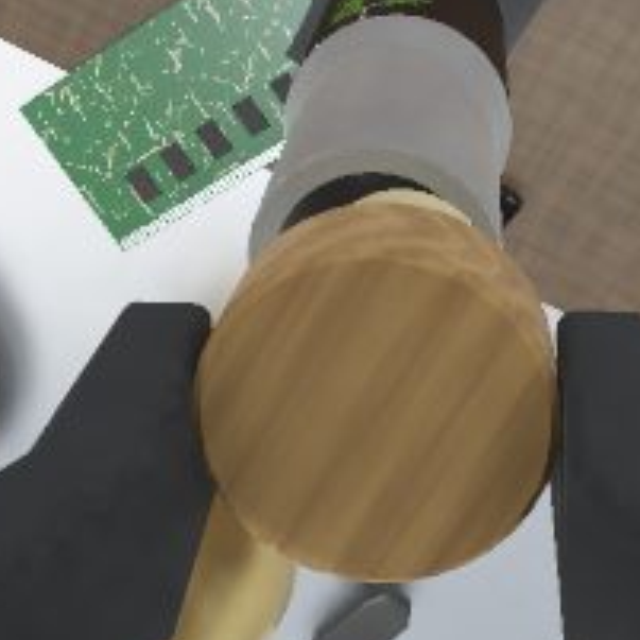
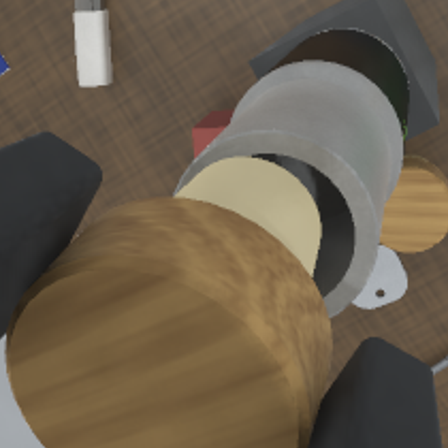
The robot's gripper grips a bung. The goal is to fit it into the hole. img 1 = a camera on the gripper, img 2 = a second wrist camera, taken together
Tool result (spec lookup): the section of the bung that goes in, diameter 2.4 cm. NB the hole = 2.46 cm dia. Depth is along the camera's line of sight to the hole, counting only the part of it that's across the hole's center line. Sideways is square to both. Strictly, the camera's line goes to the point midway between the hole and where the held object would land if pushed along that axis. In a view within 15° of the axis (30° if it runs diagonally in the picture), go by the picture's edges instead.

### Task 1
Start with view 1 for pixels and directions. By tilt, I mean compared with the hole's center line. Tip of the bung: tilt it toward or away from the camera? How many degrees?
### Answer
Toward, 7°
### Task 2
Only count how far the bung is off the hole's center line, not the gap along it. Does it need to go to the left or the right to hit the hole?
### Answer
left
